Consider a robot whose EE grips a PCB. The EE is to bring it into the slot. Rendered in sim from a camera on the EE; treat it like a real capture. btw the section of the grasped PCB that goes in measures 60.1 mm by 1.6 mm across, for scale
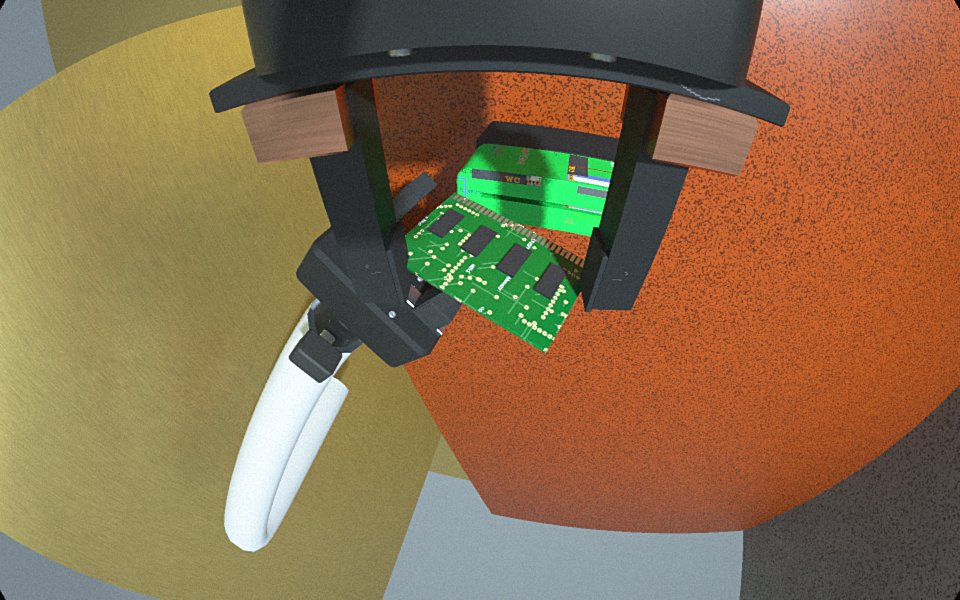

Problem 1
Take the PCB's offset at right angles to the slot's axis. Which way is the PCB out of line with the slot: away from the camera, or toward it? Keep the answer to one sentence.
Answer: It is out of line toward the camera.
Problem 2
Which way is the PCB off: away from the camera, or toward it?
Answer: toward
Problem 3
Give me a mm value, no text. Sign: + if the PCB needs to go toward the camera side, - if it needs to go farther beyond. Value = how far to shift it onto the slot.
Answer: -7.8
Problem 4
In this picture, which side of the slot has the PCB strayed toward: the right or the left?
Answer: It has strayed toward the left.
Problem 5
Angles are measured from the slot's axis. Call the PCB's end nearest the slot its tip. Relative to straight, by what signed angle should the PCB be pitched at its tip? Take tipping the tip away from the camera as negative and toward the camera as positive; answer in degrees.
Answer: -8°
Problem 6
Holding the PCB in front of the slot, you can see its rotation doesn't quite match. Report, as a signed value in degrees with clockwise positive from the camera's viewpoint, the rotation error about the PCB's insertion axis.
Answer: +10 degrees
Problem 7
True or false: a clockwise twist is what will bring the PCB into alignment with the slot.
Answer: False
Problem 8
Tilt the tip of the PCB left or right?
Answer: Left
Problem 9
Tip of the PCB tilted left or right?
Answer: Right
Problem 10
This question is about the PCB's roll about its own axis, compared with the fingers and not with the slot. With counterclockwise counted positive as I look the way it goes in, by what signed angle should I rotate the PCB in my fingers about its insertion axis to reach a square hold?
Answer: 8°
